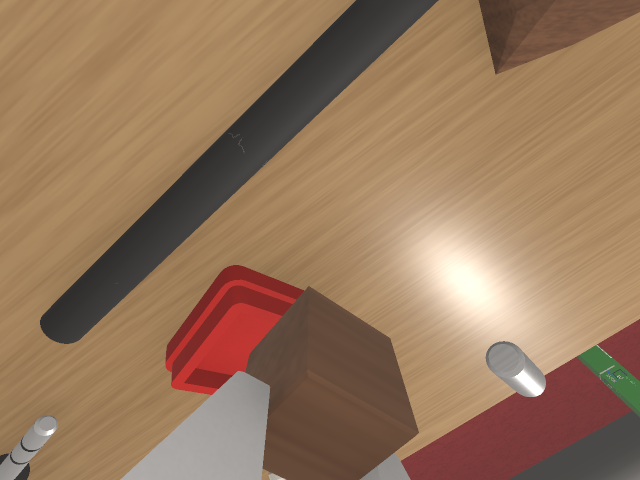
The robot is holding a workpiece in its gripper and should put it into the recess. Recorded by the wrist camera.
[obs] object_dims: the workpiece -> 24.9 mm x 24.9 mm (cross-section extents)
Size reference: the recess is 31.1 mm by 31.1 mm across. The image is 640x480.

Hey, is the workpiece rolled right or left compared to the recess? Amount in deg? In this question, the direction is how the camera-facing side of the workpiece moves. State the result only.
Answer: 0.0°
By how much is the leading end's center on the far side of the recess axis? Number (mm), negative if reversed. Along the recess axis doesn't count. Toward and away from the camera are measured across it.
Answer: -17.7
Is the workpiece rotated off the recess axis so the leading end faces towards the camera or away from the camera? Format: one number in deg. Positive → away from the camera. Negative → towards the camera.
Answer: 13.3
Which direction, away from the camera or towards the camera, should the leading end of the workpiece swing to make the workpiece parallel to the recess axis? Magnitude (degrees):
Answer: Towards, 13.3°
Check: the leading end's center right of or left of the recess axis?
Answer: Right
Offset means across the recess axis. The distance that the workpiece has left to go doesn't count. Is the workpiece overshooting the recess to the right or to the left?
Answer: right
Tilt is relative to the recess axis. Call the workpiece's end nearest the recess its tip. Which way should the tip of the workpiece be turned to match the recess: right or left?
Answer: Left
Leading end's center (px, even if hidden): (319, 344)
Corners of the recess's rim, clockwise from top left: (240, 312), (325, 339), (270, 397), (183, 383)
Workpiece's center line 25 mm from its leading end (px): (321, 437)
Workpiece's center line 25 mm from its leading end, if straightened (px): (355, 447)
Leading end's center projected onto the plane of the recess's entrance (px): (305, 305)
